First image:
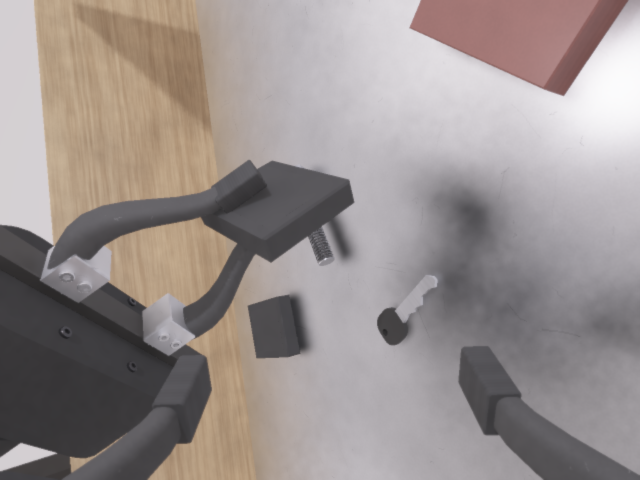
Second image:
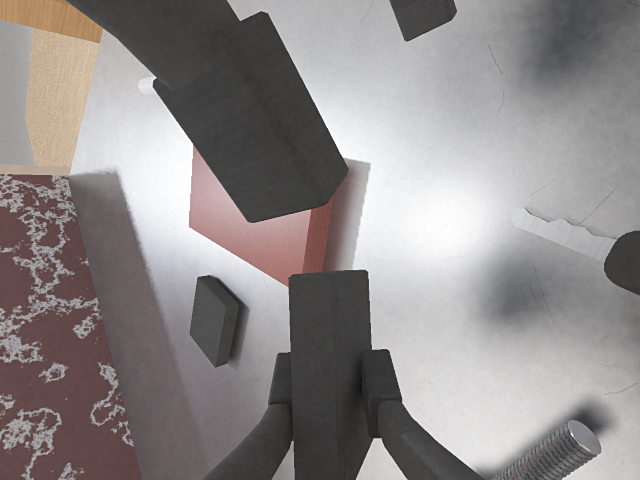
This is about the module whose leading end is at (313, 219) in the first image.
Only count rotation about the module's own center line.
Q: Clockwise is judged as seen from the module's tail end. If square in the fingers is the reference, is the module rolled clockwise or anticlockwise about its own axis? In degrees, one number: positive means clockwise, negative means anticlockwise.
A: -17
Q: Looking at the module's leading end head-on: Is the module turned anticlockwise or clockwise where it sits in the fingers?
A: clockwise
